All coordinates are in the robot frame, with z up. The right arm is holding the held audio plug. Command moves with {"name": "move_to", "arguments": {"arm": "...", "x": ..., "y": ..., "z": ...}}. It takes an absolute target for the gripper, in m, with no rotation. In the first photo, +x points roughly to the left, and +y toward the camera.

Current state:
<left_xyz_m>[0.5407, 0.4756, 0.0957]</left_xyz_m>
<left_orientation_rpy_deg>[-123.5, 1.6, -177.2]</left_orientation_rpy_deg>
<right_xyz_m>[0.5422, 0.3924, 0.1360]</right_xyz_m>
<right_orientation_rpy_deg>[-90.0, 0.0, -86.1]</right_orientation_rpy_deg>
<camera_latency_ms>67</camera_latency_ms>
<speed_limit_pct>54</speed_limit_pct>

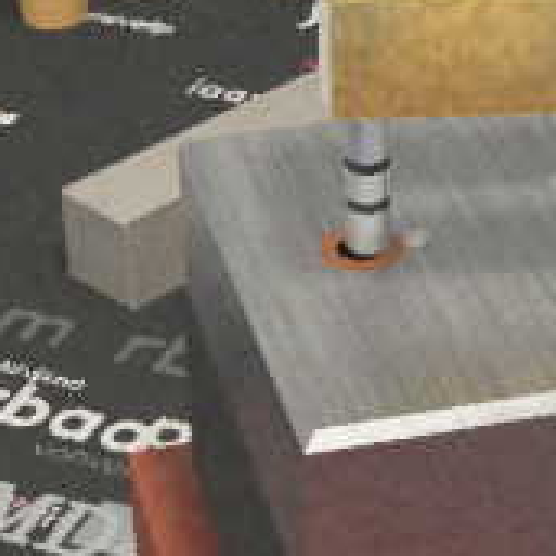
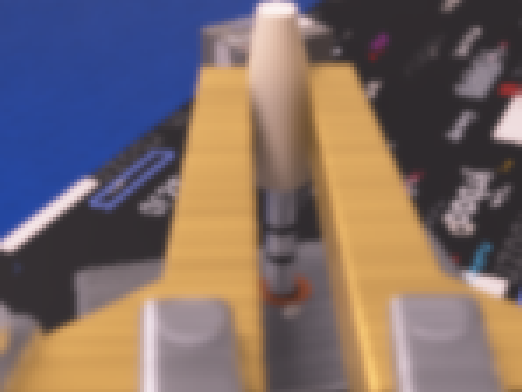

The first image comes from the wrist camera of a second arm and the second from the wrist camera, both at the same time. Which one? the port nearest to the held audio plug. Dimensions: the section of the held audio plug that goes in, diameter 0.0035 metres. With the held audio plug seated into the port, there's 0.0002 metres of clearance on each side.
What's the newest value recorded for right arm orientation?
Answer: [-90.0, 0.0, -86.1]

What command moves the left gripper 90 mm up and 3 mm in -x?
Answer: {"name": "move_to", "arguments": {"arm": "left", "x": 0.5377, "y": 0.4756, "z": 0.1857}}

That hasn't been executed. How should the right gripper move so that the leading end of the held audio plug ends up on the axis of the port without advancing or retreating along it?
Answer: {"name": "move_to", "arguments": {"arm": "right", "x": 0.5429, "y": 0.3922, "z": 0.1360}}
